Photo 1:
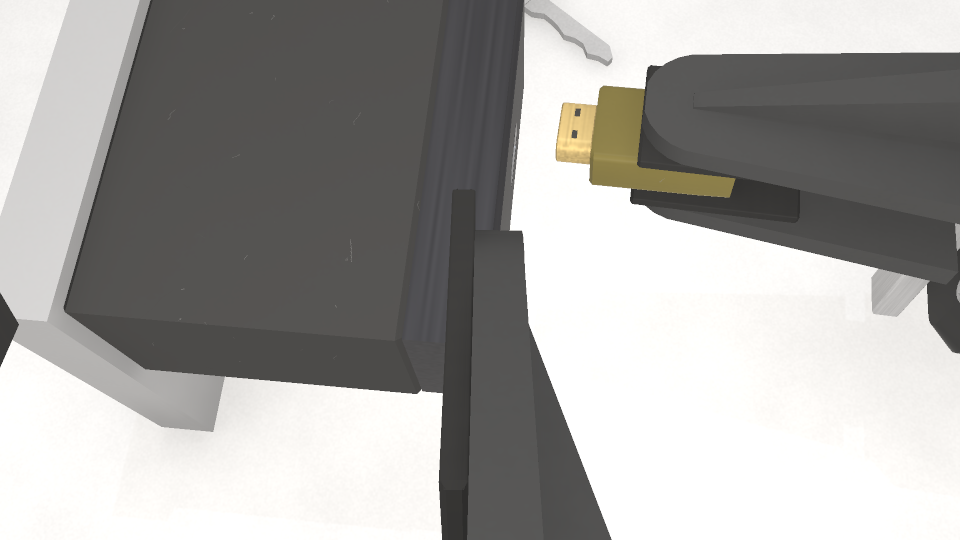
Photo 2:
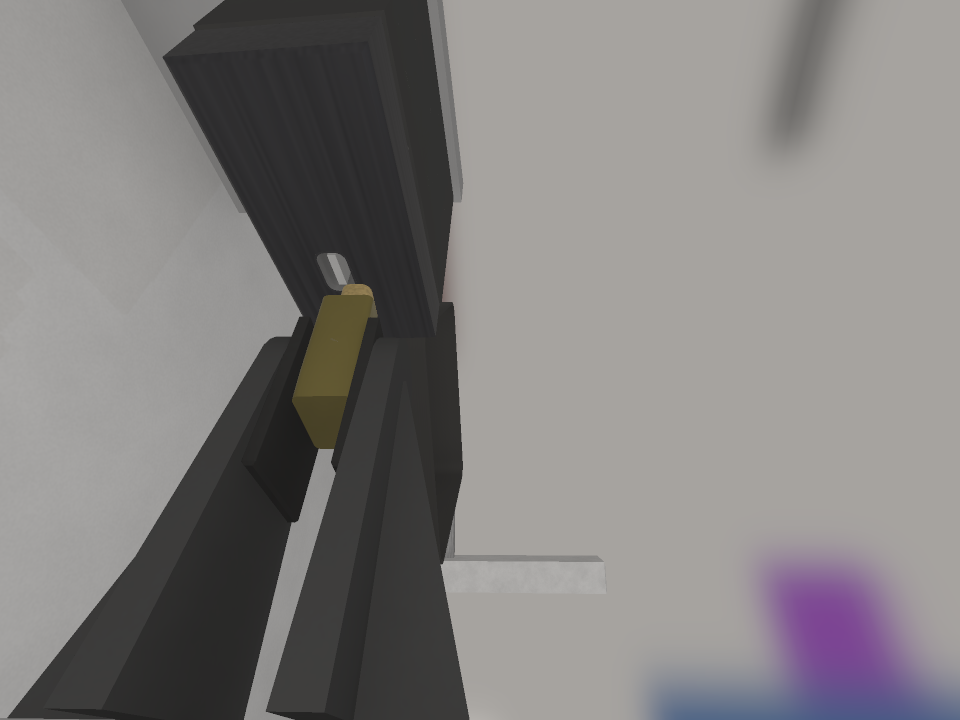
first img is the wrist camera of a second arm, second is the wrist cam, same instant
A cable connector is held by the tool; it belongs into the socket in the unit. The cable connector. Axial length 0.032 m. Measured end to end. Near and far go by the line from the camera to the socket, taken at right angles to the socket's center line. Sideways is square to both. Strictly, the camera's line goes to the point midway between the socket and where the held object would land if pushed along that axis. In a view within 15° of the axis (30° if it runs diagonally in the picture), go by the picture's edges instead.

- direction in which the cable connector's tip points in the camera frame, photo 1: [-0.98, -0.11, 0.14]
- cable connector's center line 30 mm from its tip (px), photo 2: (334, 415)
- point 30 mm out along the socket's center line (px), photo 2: (300, 378)
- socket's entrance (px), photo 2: (336, 272)
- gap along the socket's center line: 8 mm
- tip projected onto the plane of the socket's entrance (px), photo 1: (514, 128)
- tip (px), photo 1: (559, 131)

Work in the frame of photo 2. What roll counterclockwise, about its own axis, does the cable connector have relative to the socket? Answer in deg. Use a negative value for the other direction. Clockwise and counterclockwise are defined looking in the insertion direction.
-4.4
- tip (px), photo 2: (360, 302)

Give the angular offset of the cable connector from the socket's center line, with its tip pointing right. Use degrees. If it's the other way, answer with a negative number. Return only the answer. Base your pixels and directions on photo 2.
-1.1

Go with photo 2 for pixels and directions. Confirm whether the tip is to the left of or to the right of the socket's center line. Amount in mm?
right, 7 mm
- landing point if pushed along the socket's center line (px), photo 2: (367, 277)
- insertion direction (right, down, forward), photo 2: [0.03, -0.78, 0.63]
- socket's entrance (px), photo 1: (513, 154)
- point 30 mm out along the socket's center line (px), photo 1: (671, 165)

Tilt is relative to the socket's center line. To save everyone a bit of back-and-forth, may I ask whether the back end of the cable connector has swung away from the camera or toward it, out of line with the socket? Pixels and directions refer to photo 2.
Toward

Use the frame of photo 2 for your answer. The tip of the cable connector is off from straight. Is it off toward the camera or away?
away
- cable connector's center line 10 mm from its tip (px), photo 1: (613, 136)

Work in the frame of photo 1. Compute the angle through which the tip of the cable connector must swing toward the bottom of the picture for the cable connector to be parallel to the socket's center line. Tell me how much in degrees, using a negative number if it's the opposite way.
1.3
